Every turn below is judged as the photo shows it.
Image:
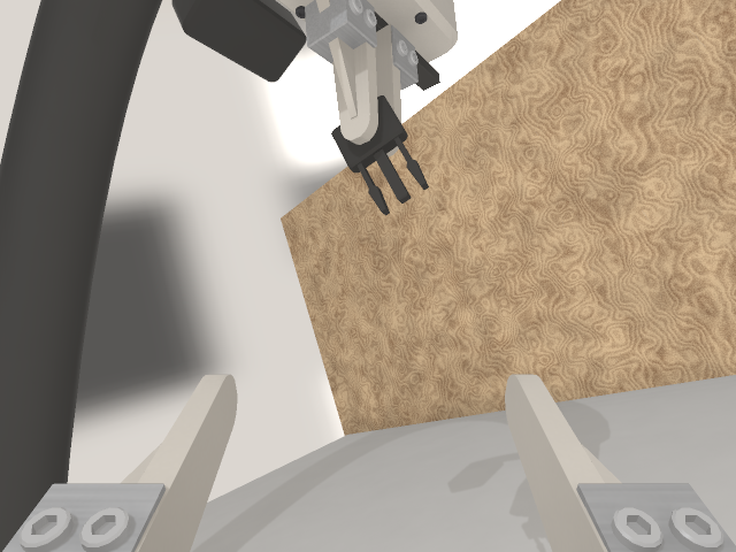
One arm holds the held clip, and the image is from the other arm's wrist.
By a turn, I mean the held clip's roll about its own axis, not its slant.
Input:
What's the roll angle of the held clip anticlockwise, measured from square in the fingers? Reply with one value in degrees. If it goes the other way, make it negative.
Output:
-14
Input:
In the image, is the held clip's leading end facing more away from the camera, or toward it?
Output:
toward
